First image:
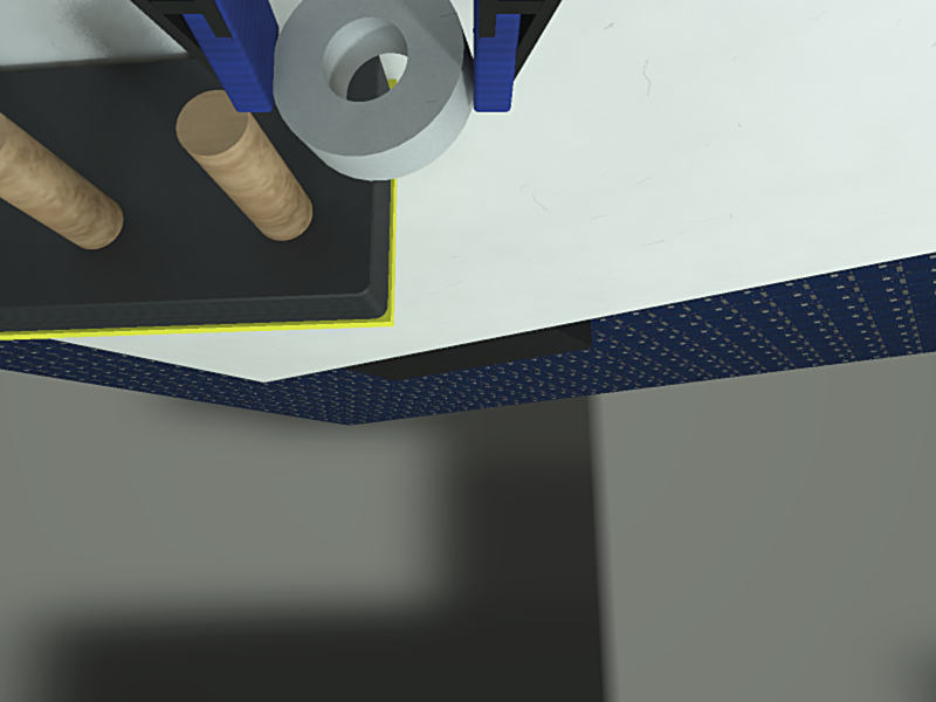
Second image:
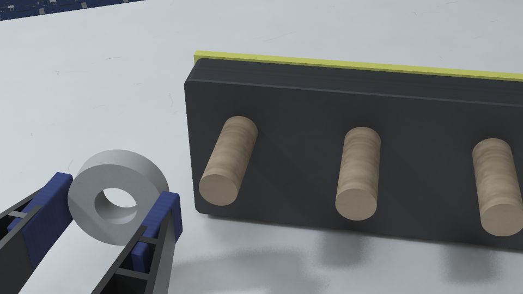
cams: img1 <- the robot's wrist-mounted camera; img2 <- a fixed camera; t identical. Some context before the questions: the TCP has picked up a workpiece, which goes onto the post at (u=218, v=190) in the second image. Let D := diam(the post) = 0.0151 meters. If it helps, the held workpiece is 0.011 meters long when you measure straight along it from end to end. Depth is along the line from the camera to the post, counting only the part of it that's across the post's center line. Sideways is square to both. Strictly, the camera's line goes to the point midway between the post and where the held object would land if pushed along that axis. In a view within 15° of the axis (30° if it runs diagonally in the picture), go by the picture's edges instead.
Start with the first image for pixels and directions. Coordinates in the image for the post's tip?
(212,122)
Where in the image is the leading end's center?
(385,91)
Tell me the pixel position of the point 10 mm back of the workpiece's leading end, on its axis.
(367,63)
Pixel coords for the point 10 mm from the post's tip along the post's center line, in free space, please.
(187,91)
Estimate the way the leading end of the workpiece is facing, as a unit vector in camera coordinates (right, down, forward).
[0.21, 0.13, 0.97]
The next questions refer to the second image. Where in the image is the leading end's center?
(123,190)
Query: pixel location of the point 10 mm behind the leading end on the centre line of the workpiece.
(116,204)
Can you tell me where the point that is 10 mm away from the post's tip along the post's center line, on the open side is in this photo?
(211,206)
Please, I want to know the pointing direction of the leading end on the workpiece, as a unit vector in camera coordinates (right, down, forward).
[0.07, -0.47, 0.88]
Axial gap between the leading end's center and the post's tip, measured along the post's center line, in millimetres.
4 mm
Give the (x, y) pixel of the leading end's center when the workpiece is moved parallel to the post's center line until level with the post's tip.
(127,183)
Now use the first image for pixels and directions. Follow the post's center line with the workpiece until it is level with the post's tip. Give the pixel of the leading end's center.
(389,104)
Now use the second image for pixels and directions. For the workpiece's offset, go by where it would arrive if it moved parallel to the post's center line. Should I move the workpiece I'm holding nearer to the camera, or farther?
I should move it nearer.
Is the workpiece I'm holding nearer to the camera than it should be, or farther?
It's farther than it should be.
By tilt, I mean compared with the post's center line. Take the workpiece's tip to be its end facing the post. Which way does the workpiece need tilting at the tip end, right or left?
Right
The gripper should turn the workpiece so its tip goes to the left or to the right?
So the tip goes to the right.
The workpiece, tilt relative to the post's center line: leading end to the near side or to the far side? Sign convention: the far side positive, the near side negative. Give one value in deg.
8.8
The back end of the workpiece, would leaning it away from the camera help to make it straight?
Yes
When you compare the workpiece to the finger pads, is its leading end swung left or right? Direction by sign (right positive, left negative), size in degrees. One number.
-11.9
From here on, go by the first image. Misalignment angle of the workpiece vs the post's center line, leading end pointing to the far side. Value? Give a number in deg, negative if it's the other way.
2.6
